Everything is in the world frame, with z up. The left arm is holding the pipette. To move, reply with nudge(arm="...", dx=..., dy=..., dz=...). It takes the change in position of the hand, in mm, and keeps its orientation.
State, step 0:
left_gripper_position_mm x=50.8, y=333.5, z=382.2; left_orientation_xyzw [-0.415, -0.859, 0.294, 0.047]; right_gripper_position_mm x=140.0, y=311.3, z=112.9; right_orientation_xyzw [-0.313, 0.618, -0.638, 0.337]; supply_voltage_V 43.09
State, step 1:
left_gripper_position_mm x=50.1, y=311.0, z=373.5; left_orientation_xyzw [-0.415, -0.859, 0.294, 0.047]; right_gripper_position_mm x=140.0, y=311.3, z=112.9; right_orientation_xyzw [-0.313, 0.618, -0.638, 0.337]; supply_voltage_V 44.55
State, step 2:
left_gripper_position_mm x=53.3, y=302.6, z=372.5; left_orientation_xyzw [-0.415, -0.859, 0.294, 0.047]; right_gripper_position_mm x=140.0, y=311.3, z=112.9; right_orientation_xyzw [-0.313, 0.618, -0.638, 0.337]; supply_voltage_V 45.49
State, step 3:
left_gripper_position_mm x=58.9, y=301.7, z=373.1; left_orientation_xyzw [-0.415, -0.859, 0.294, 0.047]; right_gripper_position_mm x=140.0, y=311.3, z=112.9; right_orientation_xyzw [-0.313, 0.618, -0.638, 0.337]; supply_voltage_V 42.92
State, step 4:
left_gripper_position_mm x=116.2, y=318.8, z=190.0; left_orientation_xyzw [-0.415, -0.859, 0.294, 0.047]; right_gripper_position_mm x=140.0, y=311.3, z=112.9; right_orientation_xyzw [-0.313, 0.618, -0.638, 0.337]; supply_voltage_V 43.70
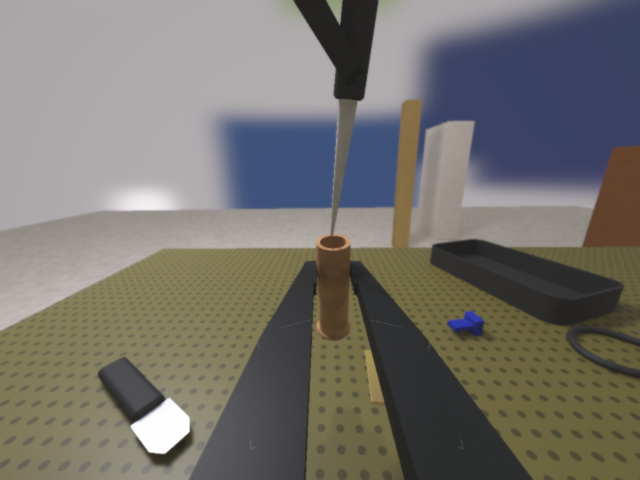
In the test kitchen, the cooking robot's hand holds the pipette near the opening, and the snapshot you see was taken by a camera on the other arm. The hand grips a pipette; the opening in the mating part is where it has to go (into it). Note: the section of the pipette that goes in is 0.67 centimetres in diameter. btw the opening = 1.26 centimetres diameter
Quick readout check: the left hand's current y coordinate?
318.8 mm
